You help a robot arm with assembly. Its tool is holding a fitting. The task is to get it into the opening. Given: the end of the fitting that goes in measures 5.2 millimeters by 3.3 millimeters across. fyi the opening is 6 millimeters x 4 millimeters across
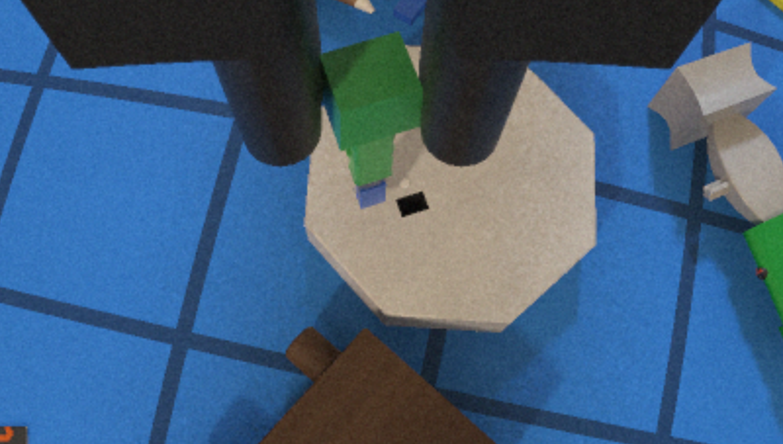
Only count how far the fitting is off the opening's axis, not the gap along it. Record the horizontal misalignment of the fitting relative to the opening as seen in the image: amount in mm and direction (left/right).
8.8 mm left
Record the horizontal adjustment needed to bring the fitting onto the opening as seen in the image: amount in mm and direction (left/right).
8.8 mm right
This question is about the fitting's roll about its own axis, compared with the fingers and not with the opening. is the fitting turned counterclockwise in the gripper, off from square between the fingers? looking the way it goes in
yes
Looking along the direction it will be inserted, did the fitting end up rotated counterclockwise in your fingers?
Yes
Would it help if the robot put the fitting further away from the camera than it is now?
Yes
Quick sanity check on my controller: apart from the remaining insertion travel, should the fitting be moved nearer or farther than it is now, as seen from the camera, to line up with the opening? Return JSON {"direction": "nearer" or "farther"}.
{"direction": "farther"}
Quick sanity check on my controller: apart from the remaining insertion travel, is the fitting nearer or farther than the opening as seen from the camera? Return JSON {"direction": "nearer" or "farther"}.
{"direction": "nearer"}
